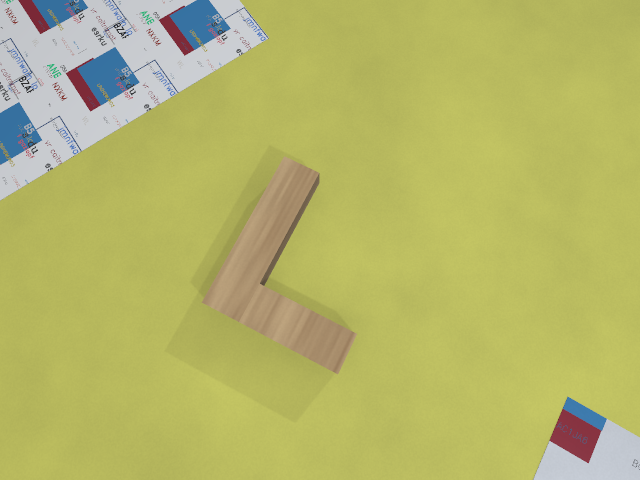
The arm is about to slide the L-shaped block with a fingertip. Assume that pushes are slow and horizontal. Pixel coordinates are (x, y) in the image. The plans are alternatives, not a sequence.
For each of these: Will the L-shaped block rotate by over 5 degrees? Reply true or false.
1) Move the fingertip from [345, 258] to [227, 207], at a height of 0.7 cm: true
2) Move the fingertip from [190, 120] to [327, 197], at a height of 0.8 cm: true
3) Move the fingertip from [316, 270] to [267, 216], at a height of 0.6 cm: true
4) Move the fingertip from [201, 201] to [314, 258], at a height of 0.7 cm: true
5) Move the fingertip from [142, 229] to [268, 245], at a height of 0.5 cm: true
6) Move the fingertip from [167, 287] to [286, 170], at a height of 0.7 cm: true
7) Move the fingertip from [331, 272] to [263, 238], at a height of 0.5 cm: true
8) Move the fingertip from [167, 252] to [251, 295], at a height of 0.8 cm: true
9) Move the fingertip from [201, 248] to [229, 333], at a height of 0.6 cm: true
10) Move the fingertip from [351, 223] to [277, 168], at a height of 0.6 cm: true
